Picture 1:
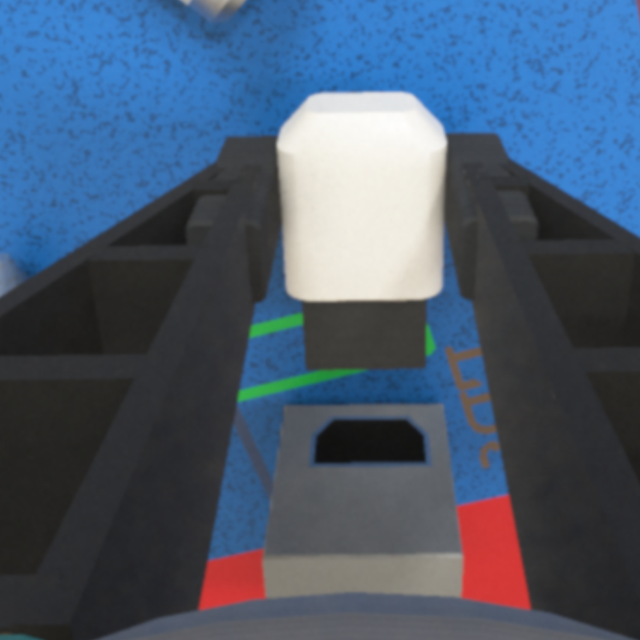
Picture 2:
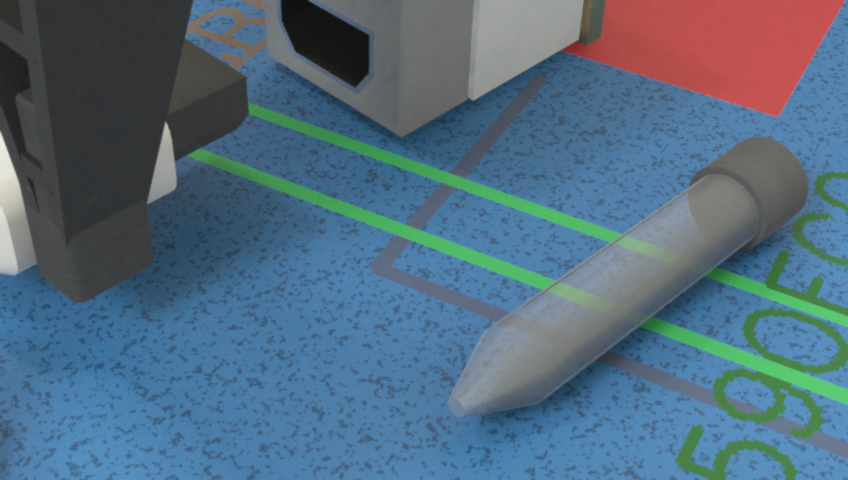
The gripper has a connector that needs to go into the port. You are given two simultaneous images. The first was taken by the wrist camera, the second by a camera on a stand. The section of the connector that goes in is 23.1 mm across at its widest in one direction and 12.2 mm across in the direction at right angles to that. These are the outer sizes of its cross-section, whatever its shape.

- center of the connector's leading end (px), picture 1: (365, 350)
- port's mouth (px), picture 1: (369, 440)
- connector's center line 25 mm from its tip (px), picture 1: (363, 240)
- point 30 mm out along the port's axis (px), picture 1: (368, 326)
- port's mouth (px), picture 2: (324, 39)
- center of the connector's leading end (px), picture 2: (205, 78)
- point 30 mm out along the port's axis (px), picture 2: (193, 104)
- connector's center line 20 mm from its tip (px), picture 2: (106, 126)
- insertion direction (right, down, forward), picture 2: [0.70, -0.45, 0.56]
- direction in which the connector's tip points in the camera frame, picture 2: [0.70, -0.45, 0.56]
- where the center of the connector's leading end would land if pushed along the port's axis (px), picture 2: (326, 20)
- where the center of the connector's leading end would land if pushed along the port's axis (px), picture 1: (367, 455)
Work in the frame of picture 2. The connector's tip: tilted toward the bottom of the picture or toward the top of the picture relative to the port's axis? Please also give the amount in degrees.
0°
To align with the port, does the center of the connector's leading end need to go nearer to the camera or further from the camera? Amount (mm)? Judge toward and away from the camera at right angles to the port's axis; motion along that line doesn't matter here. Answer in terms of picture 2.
3.2 mm further
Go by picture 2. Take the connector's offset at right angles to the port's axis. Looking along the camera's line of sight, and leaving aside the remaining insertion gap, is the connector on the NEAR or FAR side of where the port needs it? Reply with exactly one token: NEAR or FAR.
NEAR
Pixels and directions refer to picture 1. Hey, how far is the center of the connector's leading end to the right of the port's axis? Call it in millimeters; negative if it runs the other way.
-0.6
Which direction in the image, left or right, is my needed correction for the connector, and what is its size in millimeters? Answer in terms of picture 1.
Right, 0.6 mm
